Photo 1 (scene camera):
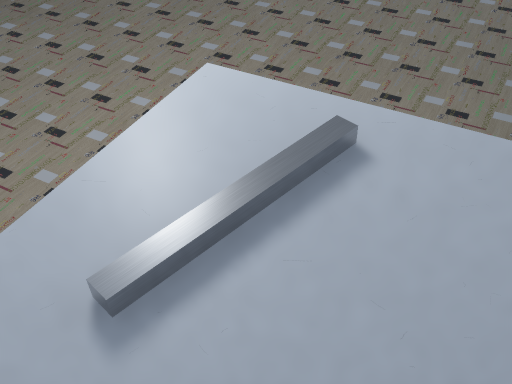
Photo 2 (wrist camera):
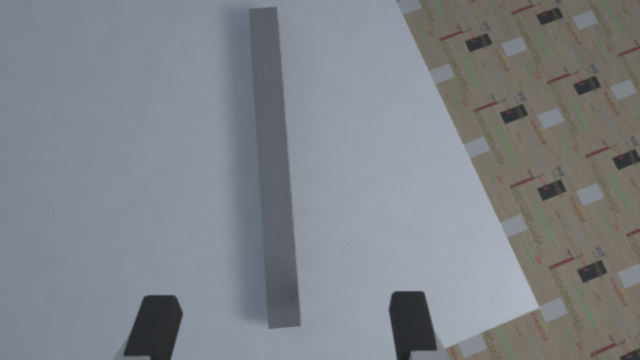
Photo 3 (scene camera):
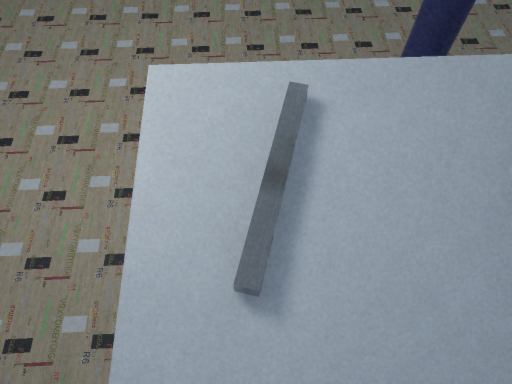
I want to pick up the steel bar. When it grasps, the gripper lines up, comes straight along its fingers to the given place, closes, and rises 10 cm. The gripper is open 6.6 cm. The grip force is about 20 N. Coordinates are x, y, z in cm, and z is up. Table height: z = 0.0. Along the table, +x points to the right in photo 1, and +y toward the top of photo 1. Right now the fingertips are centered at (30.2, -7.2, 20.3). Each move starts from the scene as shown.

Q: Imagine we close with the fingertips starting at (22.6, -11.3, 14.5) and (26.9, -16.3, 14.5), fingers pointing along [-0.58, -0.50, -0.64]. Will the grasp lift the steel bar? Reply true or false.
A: false

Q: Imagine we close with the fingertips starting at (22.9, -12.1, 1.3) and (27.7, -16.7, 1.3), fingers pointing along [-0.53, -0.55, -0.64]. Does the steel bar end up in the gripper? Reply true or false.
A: true

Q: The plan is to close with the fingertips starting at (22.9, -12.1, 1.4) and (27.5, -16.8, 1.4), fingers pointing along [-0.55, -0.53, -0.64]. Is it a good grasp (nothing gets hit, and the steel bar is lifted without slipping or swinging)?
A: Yes.
